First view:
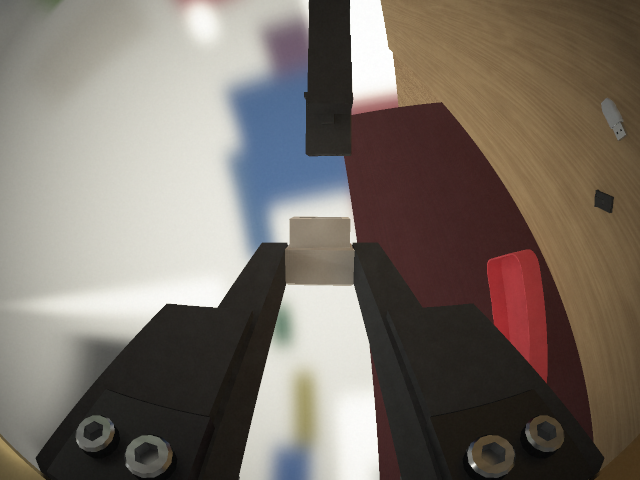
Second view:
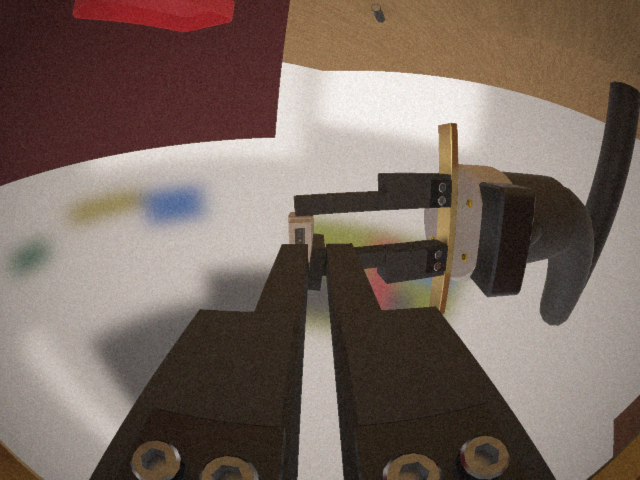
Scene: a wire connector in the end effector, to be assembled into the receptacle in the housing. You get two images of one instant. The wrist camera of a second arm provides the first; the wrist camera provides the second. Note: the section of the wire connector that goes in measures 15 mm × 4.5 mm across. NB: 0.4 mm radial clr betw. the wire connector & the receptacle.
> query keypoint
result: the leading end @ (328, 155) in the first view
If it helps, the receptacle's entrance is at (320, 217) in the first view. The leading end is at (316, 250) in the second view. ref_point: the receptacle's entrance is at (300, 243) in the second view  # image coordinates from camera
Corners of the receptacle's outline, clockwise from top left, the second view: (294, 228), (304, 228), (305, 257), (295, 257)
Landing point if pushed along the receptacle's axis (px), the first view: (328, 219)
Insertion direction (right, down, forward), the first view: [0.00, 0.99, 0.15]
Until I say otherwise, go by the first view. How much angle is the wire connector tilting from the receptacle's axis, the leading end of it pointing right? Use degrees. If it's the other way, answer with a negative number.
0
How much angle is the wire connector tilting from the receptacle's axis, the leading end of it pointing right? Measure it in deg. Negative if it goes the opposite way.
0
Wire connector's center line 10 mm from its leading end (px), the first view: (328, 126)
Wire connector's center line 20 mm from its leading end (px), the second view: (316, 267)
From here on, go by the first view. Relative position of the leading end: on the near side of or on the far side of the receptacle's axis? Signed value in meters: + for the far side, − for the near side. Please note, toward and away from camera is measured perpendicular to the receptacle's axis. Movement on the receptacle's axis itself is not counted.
-0.008
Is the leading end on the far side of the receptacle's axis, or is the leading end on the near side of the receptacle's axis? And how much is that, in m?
Near side, 0.008 m
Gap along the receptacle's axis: 0.022 m
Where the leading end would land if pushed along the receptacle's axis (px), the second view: (316, 237)
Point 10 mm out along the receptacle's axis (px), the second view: (298, 248)
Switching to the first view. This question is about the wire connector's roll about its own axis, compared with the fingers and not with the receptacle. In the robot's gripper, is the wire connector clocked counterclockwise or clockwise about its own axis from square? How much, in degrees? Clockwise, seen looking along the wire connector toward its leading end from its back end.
Clockwise, 8°
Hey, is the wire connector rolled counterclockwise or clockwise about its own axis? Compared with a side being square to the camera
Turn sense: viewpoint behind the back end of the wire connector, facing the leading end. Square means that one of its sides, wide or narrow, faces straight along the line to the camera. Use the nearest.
Clockwise
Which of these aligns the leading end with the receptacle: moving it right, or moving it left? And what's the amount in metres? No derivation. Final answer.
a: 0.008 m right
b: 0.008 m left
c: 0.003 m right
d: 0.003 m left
d
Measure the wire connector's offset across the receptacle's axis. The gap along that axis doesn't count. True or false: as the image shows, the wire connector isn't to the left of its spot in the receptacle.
True
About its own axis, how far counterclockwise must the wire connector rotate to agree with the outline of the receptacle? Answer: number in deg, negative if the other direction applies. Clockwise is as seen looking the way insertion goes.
8
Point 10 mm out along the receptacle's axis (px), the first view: (320, 190)
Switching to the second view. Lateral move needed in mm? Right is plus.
-8 mm
